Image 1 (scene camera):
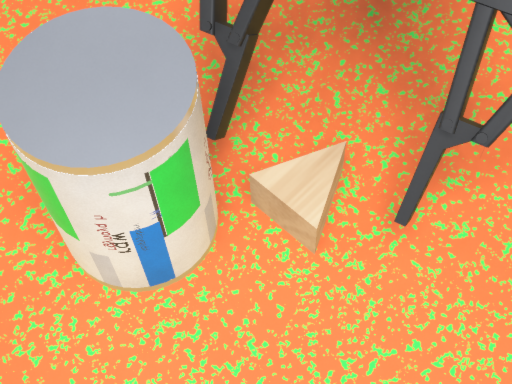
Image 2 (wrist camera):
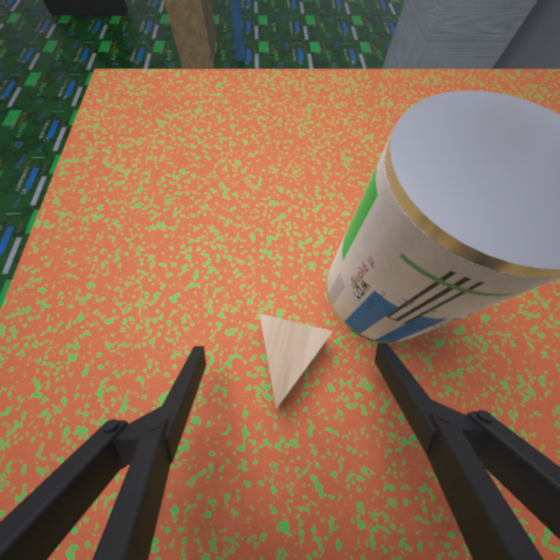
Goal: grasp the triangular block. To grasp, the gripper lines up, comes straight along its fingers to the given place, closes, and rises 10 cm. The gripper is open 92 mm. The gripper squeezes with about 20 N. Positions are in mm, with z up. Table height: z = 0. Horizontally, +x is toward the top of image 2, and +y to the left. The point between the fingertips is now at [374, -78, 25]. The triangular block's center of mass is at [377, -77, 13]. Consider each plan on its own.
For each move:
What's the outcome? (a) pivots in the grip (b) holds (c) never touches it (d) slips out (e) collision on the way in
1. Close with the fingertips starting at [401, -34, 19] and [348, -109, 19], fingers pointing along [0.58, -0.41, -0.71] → b
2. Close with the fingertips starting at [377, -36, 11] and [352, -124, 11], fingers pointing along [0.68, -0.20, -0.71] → b
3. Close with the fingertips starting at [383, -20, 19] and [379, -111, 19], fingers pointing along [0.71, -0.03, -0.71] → b
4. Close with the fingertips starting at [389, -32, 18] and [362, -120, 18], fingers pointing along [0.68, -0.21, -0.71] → b
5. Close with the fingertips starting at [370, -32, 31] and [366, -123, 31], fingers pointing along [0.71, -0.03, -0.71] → d
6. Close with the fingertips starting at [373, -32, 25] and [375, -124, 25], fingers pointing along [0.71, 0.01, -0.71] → d
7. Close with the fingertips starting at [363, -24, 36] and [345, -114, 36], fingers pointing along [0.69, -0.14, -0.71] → c
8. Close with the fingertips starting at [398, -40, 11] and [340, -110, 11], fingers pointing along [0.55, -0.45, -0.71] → b
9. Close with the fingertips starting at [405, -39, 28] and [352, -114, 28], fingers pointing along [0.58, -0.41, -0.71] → d
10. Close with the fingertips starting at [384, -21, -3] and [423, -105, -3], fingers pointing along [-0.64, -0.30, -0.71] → e
